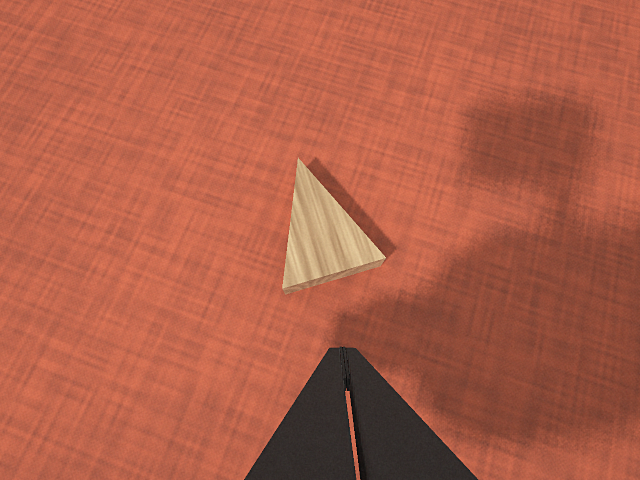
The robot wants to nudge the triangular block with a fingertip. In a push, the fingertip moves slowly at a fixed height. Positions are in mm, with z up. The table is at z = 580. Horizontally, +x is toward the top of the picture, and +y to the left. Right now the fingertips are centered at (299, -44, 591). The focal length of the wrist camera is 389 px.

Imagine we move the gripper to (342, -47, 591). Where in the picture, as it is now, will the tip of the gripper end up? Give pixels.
(345, 245)

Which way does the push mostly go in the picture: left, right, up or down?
up

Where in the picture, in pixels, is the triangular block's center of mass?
(321, 237)

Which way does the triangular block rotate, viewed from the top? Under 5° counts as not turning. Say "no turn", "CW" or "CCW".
CCW

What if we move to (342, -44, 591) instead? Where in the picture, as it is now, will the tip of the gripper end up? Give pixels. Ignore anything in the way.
(339, 246)

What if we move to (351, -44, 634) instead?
(347, 183)
